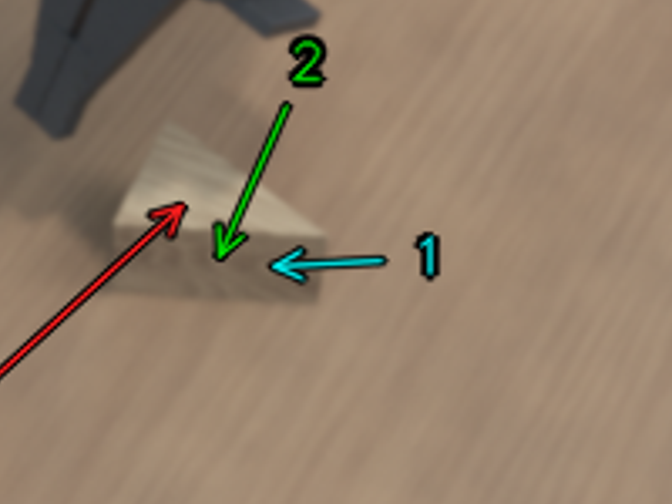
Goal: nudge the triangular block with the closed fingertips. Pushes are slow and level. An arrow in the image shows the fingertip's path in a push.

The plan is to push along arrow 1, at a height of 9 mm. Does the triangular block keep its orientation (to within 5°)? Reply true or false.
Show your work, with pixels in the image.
The push goes from (382, 260) to (274, 266).
In the image, it goes mostly left.
The center of mass is at (200, 227). Projected to the push's height, it's at (199, 244).
The push's line passes below the center of mass.
Pushing left, below the center of mass, turns it clockwise.
Answer: false
